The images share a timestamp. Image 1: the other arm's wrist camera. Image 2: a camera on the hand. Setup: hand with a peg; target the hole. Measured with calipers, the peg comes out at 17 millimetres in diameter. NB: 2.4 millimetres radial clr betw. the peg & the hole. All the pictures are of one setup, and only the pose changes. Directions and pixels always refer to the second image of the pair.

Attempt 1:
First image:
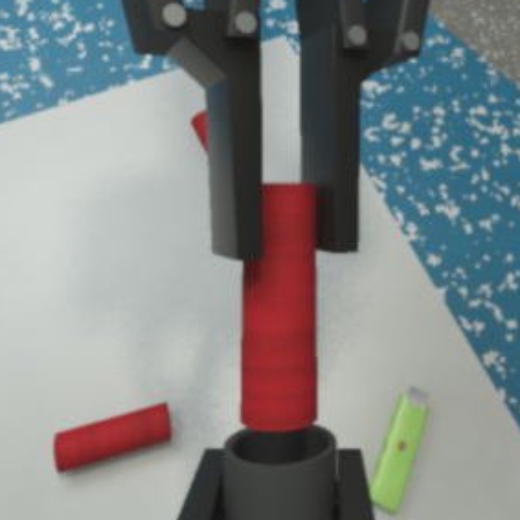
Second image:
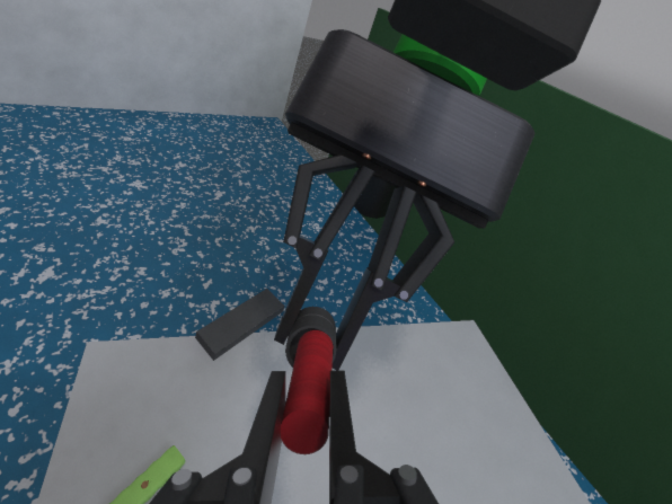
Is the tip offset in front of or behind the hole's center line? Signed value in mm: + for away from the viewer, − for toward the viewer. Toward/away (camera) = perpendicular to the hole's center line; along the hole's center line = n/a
-6

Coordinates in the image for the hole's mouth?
[310, 350]

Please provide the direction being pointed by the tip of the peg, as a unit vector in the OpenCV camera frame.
[0.00, -0.10, 1.00]

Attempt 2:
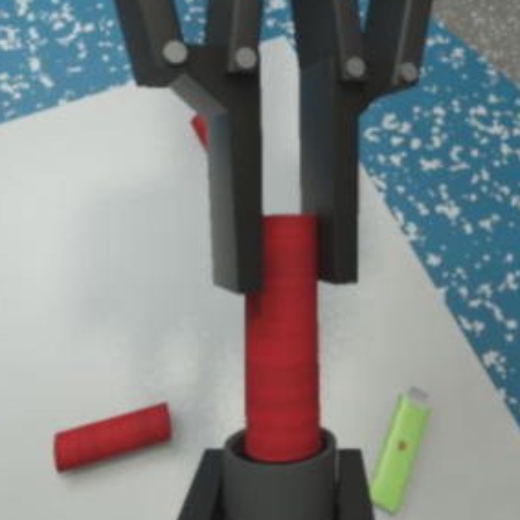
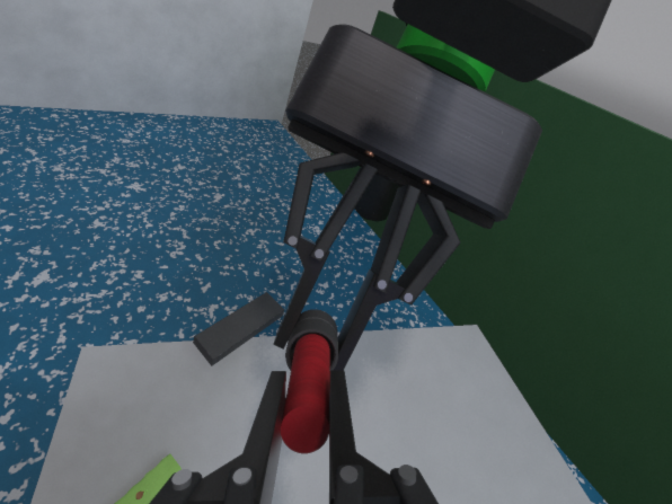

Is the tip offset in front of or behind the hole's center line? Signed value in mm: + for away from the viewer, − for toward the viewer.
-2

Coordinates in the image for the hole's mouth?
[311, 355]

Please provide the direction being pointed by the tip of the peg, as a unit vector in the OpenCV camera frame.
[-0.04, -0.04, 1.00]

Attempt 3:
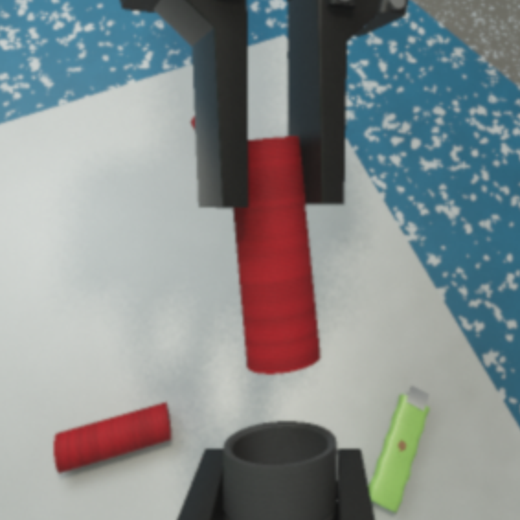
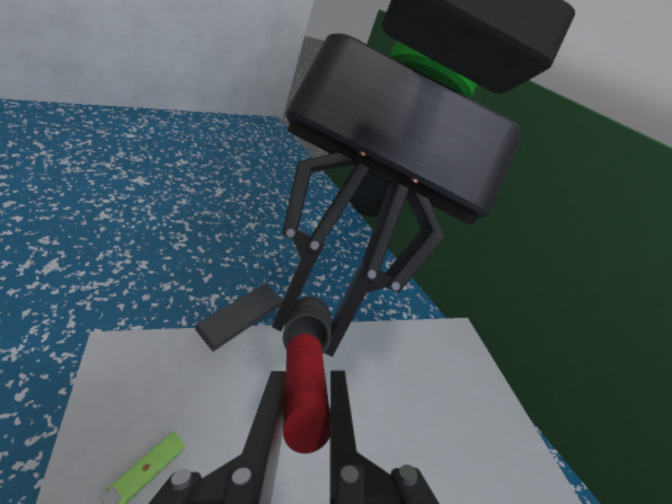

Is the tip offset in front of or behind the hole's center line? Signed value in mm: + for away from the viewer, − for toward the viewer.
-3

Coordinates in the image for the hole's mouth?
[306, 337]

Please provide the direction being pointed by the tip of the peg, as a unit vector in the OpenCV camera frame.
[-0.13, -0.05, 0.99]

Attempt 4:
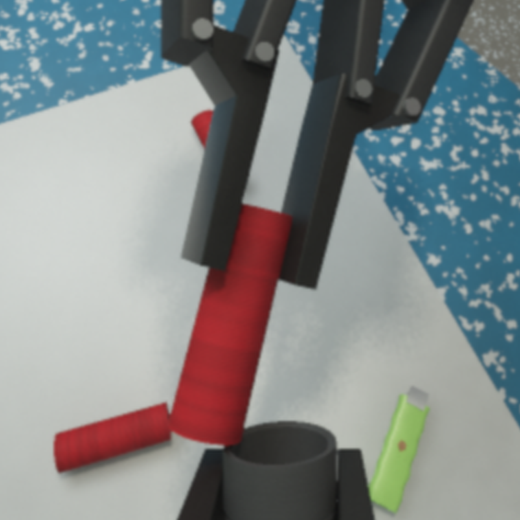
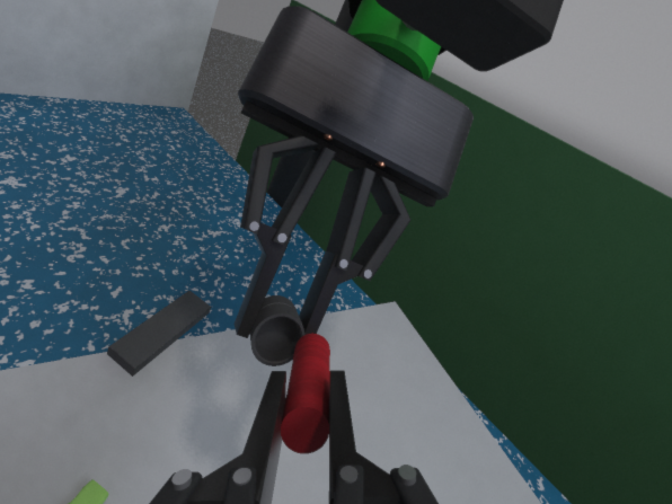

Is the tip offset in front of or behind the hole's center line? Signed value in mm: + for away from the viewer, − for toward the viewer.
+10

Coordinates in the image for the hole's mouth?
[278, 340]

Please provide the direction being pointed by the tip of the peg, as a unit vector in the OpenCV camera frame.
[-0.03, -0.05, 1.00]

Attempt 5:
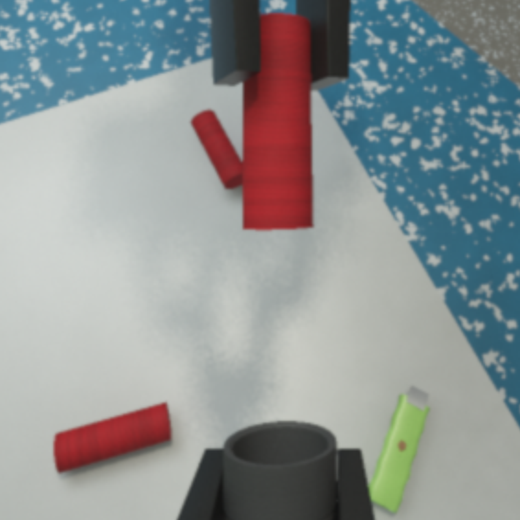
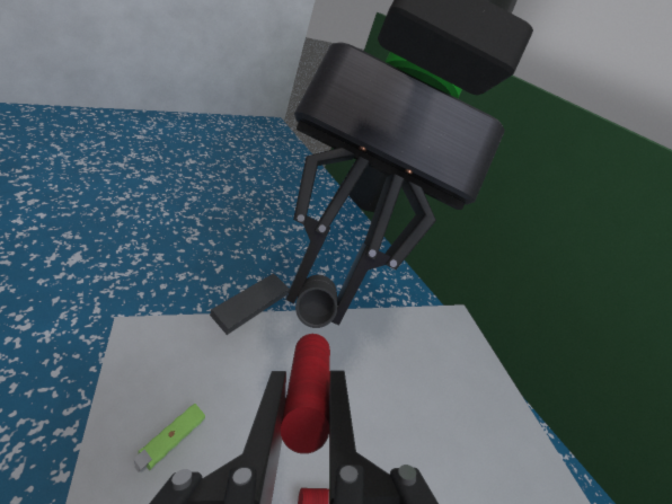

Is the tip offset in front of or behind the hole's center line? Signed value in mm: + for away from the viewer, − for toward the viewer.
0

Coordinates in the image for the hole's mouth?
[316, 307]

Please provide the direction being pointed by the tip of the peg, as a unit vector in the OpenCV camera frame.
[-0.03, -0.05, 1.00]

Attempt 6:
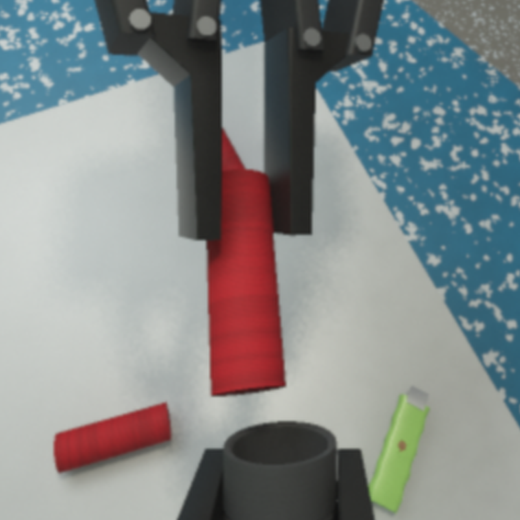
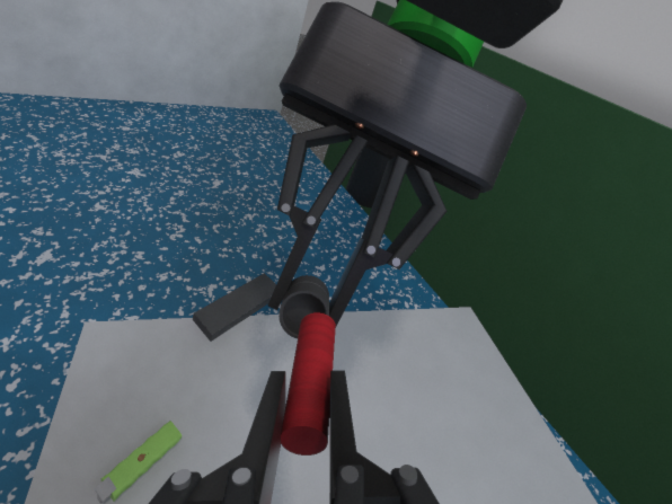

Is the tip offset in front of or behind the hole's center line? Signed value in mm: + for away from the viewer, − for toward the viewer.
-1

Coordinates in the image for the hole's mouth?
[304, 315]

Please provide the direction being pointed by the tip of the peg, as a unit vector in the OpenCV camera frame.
[0.03, -0.40, 0.91]
